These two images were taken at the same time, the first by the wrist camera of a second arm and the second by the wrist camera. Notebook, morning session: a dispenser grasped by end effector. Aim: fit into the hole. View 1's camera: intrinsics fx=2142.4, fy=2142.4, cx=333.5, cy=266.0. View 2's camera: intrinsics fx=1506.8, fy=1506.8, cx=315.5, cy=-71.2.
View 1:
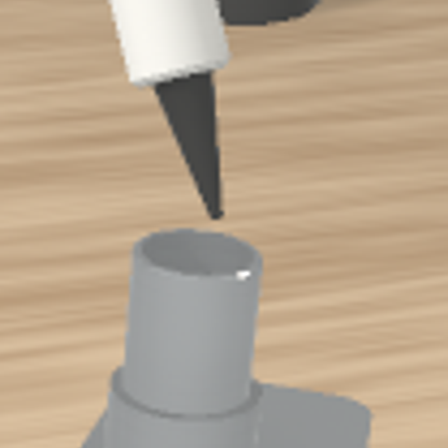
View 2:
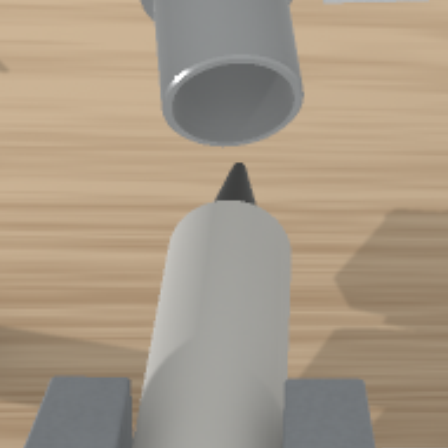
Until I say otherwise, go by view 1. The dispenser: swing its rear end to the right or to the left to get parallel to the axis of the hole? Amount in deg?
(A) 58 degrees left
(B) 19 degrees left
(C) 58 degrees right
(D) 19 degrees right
D

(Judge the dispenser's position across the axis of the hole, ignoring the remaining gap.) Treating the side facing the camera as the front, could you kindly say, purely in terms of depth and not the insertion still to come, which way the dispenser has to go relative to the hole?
Toward the back

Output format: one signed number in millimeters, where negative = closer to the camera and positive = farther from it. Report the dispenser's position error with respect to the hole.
-4.4

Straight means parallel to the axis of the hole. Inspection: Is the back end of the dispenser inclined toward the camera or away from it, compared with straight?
The back end is inclined 19° away from the camera.

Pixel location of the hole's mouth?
(198, 252)

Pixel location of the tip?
(217, 219)

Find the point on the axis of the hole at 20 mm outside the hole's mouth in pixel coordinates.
(208, 130)

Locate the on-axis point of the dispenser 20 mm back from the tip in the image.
(185, 90)

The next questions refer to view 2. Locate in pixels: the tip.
(239, 168)

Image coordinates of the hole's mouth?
(233, 104)

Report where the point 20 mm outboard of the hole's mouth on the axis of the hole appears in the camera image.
(247, 220)

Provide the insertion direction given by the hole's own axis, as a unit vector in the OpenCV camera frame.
[-0.14, -0.69, 0.71]

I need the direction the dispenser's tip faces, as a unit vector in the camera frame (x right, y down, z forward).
[0.00, -0.32, 0.95]

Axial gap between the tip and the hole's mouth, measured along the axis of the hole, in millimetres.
7.5 mm

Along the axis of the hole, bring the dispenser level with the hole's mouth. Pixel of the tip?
(233, 126)

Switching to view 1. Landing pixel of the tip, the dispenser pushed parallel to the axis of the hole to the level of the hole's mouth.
(213, 264)

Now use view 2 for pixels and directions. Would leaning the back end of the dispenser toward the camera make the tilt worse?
Yes
